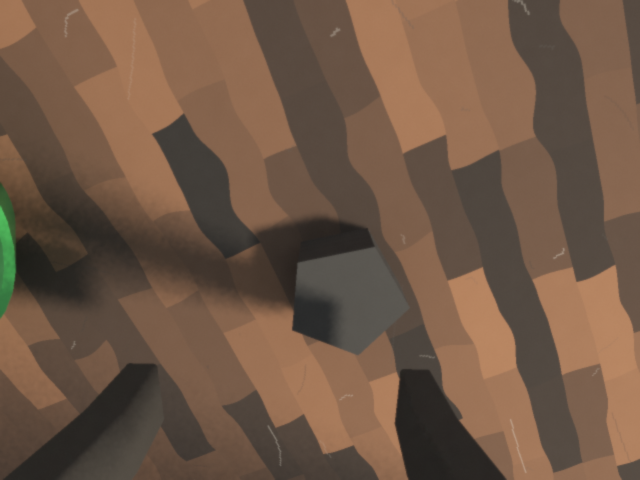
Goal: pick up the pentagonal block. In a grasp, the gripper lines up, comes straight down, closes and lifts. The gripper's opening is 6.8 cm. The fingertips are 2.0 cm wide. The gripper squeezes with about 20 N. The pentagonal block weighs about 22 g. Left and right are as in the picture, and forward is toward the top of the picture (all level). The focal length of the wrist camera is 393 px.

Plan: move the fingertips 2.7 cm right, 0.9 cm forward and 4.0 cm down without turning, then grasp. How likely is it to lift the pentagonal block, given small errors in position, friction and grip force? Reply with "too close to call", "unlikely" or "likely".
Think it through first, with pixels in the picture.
Open fingertips: (270, 299) and (451, 303)
Their height above the table: 1.1 cm
Way in: clear.
The fingers overlap it by 1.1 cm from their tips.
Width at the pads: 4.0 cm
Once gripped, the pads press on it head-on.
Weight: about 22 g
Center of mass: (344, 288), 0.5 cm horizontally from the middle of where it's gripped
The pads can hold that.
Answer: likely

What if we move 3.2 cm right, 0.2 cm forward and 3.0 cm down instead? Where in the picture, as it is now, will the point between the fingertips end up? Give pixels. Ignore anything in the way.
(376, 332)
